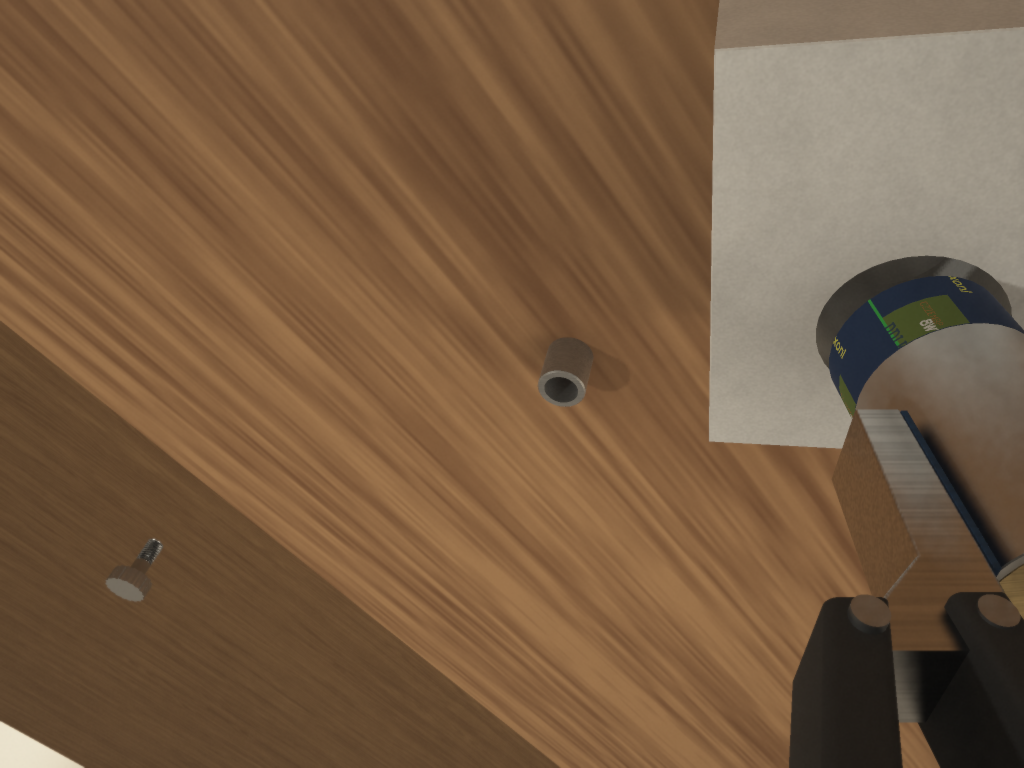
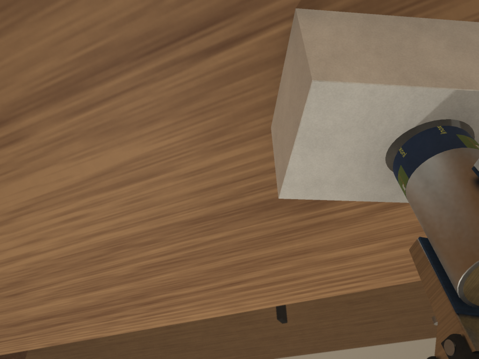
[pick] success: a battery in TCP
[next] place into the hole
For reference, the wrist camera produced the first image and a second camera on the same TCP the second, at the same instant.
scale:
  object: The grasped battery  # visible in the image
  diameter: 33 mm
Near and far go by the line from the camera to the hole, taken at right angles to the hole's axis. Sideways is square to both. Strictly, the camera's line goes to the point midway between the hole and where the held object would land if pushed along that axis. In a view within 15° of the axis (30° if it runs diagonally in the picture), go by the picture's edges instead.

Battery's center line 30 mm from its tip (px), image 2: x=466, y=207
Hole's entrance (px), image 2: x=428, y=150
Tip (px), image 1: x=913, y=346
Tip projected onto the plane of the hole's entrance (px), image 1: x=909, y=330
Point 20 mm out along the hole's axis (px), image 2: x=445, y=187
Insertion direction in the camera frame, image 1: [0.22, -0.66, 0.72]
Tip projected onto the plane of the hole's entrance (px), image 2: x=428, y=150
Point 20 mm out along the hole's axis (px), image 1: x=924, y=397
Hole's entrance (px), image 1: x=909, y=331
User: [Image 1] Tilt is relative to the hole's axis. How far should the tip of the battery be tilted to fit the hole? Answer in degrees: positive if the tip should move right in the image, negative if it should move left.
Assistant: +13°
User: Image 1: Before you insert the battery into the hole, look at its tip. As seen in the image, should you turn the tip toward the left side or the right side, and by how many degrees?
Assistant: The right side, 13 degrees
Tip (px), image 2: x=432, y=159
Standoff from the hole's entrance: 5.1 mm
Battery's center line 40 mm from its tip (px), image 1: x=1012, y=493
